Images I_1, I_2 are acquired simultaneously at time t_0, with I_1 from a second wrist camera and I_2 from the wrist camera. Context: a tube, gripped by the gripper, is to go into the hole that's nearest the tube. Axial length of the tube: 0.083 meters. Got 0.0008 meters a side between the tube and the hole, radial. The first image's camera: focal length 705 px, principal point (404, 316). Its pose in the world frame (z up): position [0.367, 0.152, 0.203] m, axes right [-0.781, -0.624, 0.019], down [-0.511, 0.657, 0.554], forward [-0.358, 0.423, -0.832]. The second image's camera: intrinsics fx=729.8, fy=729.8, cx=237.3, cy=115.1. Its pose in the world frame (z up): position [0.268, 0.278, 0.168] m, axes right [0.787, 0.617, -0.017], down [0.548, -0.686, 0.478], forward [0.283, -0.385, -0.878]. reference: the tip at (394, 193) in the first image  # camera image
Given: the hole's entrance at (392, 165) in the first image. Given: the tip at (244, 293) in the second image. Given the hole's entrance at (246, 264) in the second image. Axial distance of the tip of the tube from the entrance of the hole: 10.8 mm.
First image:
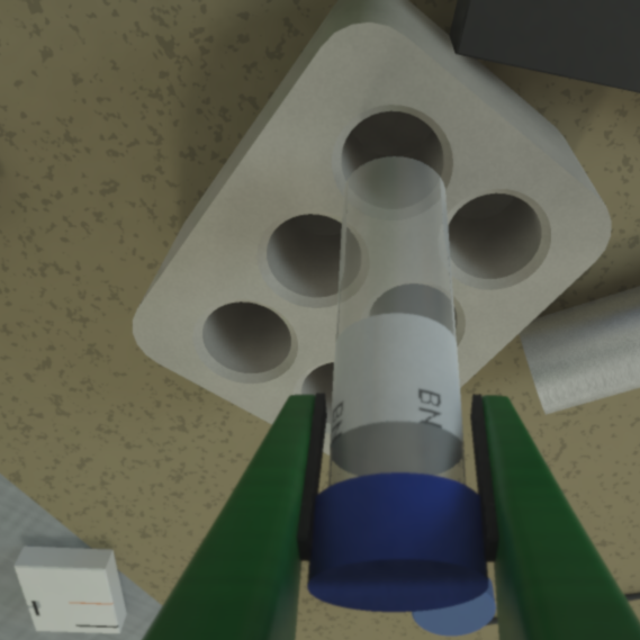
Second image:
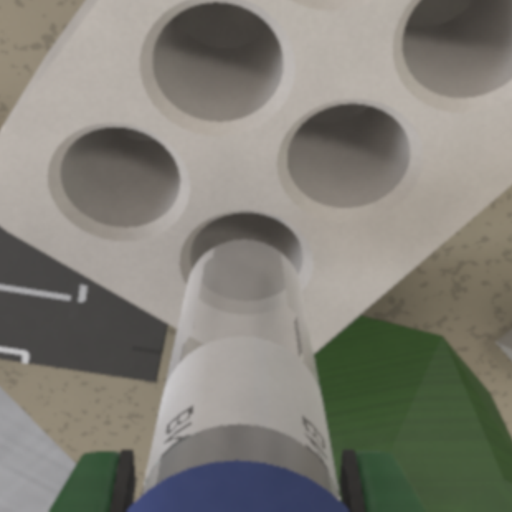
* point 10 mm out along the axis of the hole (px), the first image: (392, 182)
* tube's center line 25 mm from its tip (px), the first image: (395, 281)
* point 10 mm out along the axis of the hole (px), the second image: (246, 298)
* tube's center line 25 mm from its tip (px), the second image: (242, 355)
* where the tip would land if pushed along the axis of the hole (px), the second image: (244, 256)
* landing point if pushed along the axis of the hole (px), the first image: (394, 174)

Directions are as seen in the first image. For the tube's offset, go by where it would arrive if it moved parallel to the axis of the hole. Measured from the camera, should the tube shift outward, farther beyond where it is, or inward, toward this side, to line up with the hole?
Inward

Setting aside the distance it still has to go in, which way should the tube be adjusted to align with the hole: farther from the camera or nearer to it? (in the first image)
Nearer

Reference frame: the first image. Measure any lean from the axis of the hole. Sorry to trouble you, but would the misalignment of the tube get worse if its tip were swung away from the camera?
No

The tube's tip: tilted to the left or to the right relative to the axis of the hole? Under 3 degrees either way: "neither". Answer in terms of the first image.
neither

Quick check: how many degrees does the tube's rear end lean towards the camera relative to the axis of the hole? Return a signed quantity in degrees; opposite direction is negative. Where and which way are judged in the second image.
19

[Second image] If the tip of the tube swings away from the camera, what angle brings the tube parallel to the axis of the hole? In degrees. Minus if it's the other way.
-19
